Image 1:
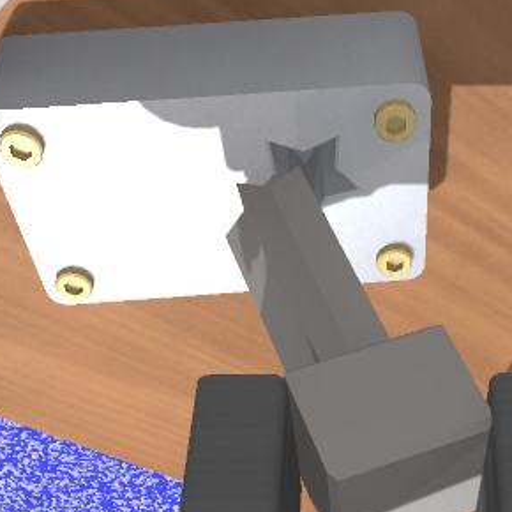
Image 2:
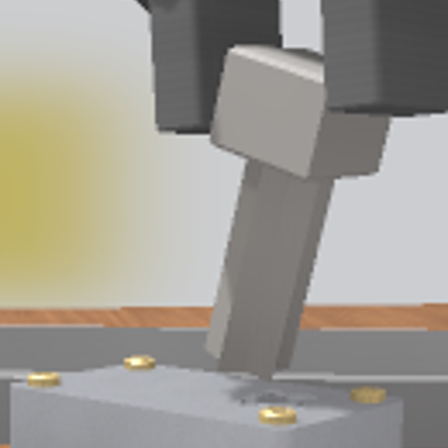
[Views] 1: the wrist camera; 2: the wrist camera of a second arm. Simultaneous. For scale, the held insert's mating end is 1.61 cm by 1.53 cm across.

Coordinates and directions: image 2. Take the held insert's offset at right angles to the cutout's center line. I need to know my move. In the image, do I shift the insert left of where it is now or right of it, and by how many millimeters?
Right of it, 4.8 mm

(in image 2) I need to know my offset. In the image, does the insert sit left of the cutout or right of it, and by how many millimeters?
Left of it, 4.8 mm

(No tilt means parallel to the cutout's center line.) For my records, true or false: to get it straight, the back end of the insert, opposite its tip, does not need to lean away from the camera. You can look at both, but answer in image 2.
False

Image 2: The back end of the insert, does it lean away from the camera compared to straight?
No

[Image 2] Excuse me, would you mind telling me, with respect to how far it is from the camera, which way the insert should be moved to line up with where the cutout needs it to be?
Nearer the camera

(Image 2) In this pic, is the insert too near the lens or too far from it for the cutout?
Too far

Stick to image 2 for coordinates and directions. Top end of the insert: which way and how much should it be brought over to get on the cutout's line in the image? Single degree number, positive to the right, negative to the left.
-12°

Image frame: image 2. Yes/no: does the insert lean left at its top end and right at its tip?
no

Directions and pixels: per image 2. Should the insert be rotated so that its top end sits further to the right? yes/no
no
